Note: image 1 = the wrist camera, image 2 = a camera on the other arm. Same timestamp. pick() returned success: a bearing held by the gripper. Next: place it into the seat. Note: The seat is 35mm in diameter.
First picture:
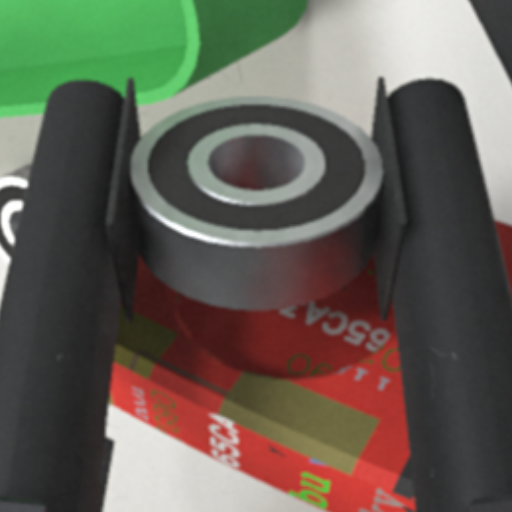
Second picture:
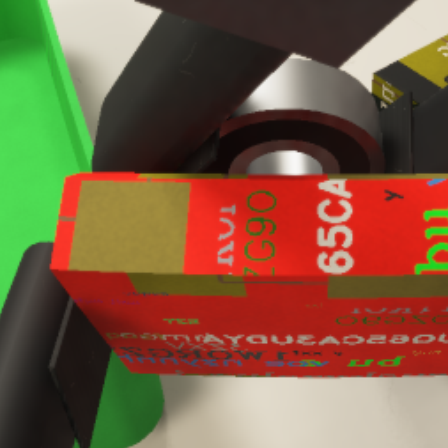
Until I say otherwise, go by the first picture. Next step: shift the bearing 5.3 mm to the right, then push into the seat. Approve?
Not yet. Swing the bearing's rear end 7.6° toward the viewer, pivoting on its leading end. Then make that move, and slide it straight in.
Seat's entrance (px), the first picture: (290, 278)
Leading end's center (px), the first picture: (255, 224)
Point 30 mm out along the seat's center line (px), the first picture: (297, 129)
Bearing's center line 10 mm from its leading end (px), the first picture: (256, 168)
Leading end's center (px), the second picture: (284, 174)
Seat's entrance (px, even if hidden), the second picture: (312, 242)
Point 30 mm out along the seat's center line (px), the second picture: (312, 93)
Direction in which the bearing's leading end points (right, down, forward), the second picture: [0.06, 0.76, -0.65]
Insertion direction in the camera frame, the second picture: [0.00, 0.83, -0.56]
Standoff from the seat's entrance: 11.6 mm
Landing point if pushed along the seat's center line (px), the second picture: (282, 236)
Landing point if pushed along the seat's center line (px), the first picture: (255, 276)
